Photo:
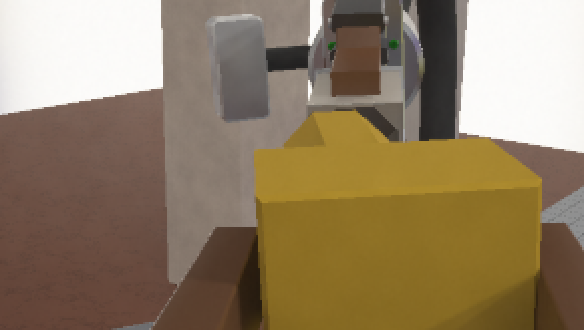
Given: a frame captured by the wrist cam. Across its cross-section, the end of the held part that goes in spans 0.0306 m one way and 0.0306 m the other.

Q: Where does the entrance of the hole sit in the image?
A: [356, 149]

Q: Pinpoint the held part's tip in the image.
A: [336, 162]

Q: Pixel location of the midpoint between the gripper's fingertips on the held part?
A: [389, 269]

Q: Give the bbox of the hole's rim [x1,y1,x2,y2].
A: [312, 106, 399, 190]

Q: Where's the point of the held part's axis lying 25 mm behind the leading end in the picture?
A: [345, 183]

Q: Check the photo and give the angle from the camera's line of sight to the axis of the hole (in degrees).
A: 15 degrees

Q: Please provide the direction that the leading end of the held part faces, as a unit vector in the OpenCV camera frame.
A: [-0.10, -0.28, 0.96]

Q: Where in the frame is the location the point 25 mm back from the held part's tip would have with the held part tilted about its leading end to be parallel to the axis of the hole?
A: [331, 188]

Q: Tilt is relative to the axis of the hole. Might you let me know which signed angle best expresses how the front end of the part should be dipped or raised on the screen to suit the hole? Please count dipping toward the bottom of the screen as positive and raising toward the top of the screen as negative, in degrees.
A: -3°

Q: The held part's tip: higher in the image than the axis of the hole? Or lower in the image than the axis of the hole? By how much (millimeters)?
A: higher, 12.7 mm

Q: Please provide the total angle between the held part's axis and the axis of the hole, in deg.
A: 9 degrees
